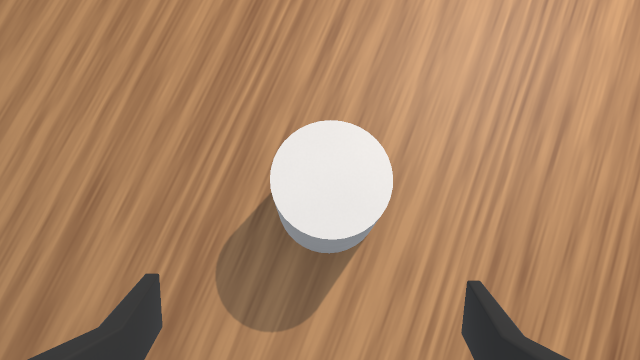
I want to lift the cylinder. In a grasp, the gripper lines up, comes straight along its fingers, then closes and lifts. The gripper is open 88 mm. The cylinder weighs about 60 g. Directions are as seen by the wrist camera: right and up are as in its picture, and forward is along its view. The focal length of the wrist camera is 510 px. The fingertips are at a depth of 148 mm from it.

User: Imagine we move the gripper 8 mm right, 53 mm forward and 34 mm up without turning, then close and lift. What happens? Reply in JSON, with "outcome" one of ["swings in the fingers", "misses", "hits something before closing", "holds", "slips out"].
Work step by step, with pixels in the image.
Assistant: Open fingertips: (223, 183) and (446, 188)
Their height above the table: 26 mm
Way in: clear.
The fingers overlap it by 25 mm from their tips.
Width at the pads: 44 mm
Once gripped, the pads press on it head-on.
Weight: about 60 g
Center of mass: (329, 191)
The pads can hold that.
Answer: {"outcome": "holds"}

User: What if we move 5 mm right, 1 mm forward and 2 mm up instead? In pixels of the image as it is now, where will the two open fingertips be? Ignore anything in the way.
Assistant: (177, 294) and (479, 300)

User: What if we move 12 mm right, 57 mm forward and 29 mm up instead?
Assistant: (234, 196) and (452, 201)
